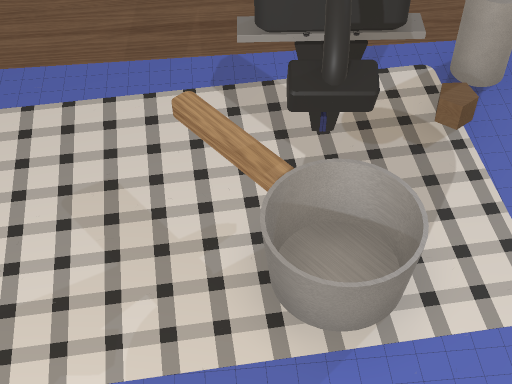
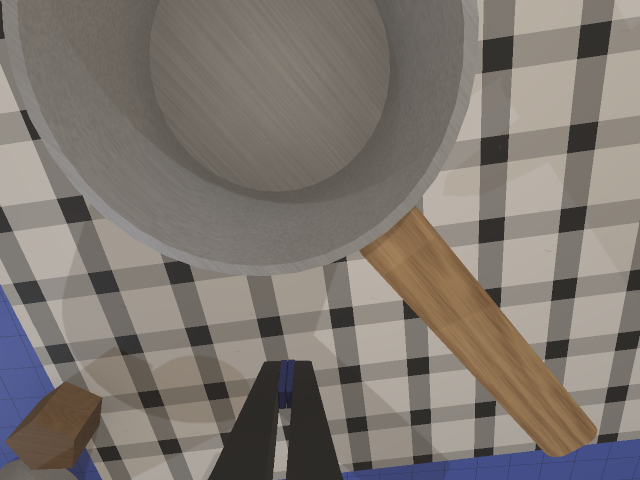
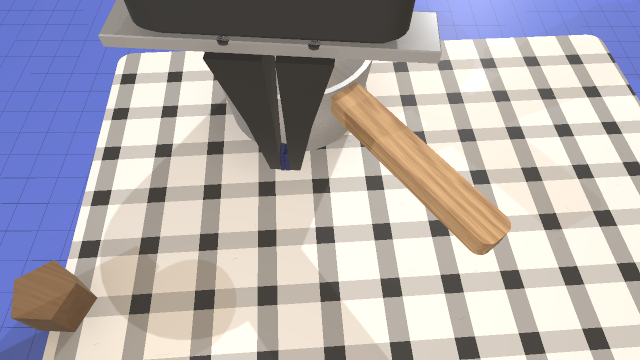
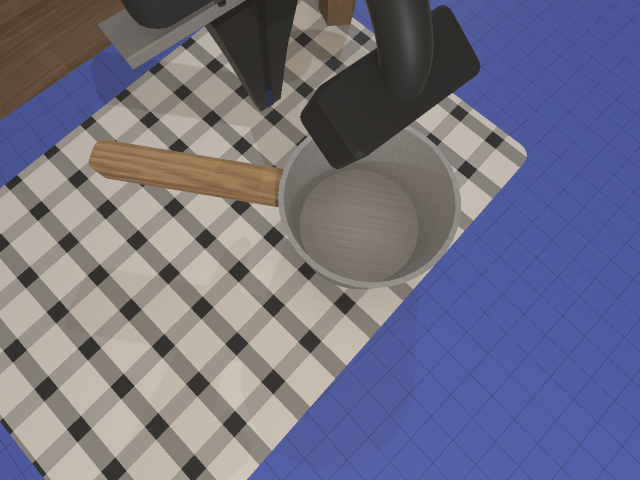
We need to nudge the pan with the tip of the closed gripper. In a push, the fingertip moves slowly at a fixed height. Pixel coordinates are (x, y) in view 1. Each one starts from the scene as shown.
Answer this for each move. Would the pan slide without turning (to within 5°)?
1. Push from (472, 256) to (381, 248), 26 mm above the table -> Yes.
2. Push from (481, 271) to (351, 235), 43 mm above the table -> Yes.
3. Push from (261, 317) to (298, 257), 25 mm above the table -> No.
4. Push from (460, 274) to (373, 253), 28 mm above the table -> Yes.
